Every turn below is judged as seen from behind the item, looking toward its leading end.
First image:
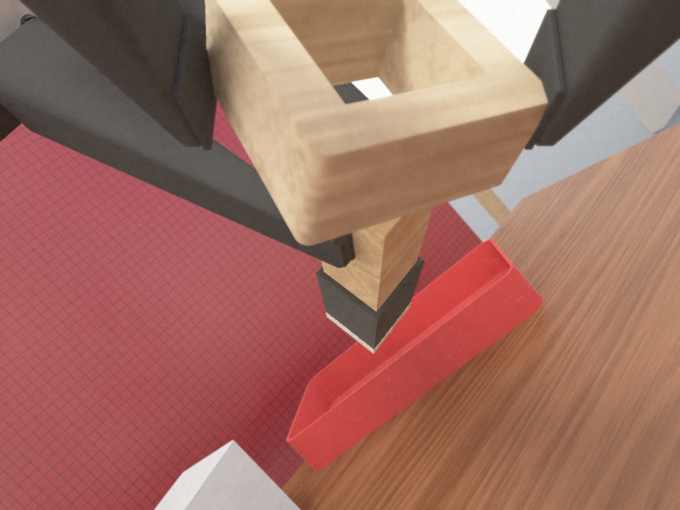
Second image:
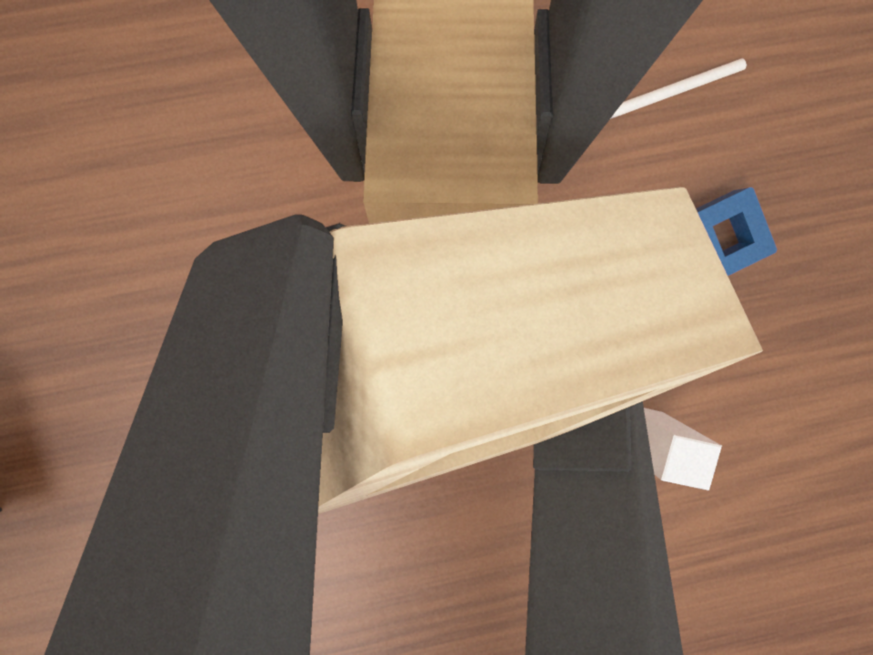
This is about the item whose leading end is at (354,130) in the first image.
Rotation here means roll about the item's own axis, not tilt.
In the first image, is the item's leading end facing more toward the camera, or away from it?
away
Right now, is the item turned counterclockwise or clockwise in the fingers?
counterclockwise
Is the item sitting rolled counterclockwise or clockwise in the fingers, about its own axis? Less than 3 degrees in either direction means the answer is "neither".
counterclockwise
